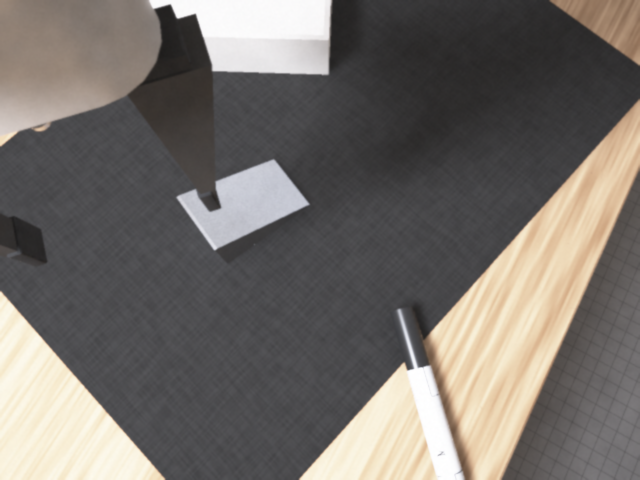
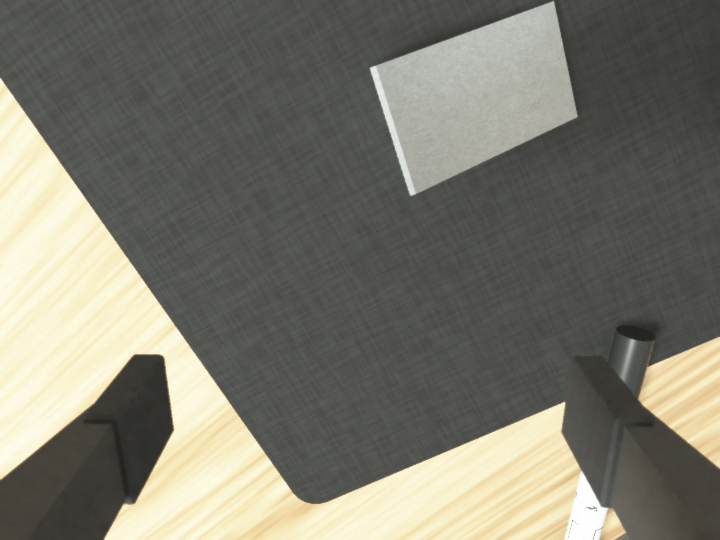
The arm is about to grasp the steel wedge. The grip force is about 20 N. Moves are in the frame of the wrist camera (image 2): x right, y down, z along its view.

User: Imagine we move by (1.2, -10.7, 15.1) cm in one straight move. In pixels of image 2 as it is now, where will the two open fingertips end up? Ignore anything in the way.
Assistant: (313, 75) and (466, 74)

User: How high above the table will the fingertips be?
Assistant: -2.4 cm

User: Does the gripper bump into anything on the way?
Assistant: Yes.

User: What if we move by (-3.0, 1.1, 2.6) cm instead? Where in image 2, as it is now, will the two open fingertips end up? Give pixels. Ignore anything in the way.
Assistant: (70, 419) and (379, 421)

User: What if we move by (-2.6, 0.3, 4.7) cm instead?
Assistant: (129, 364) and (392, 365)

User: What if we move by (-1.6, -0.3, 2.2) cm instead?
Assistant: (127, 357) and (448, 359)

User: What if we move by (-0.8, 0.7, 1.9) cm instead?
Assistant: (161, 404) and (489, 406)

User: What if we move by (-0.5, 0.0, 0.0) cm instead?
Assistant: (140, 393) and (535, 395)

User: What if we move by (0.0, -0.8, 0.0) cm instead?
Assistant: (170, 344) and (565, 345)

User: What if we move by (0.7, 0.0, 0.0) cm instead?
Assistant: (211, 393) and (606, 395)

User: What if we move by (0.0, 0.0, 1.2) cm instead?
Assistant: (191, 379) and (541, 380)
